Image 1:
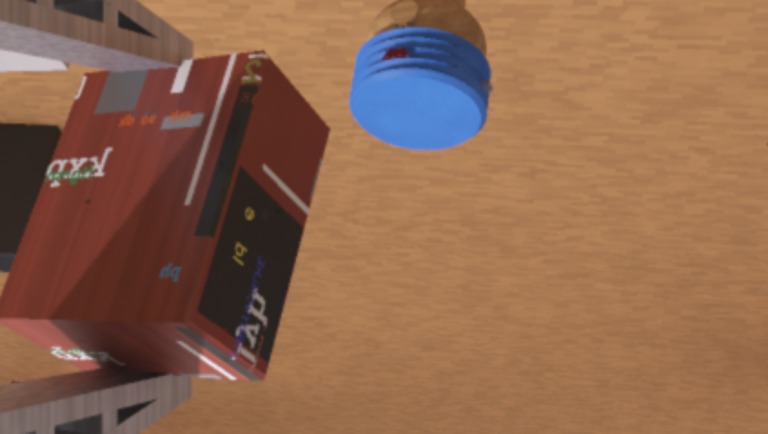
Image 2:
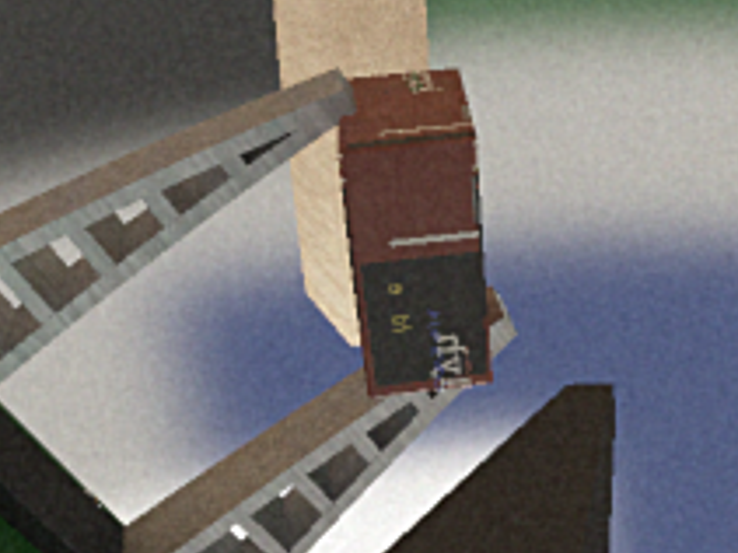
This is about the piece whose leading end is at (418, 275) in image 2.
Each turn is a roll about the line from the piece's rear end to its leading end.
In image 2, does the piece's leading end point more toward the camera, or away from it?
Toward

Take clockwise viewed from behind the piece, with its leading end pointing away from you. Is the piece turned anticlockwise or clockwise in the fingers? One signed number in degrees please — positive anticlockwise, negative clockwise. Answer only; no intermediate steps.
28

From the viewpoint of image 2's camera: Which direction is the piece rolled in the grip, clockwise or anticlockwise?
Clockwise
